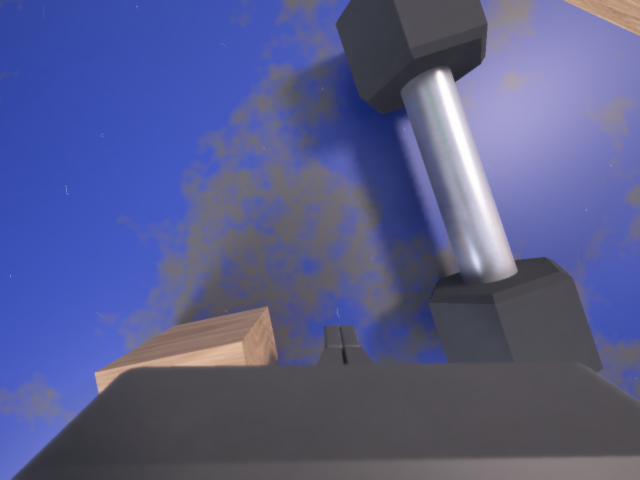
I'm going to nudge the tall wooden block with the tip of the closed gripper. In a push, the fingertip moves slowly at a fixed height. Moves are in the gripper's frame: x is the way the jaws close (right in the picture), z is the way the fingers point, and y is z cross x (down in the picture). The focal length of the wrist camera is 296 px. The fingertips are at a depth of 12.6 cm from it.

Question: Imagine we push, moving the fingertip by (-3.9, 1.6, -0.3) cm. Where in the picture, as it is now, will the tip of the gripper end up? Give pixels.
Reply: (246, 386)

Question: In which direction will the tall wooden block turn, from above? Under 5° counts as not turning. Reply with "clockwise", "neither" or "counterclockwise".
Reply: clockwise

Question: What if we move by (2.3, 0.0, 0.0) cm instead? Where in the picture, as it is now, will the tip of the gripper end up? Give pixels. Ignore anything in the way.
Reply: (391, 346)

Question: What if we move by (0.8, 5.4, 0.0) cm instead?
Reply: (354, 454)
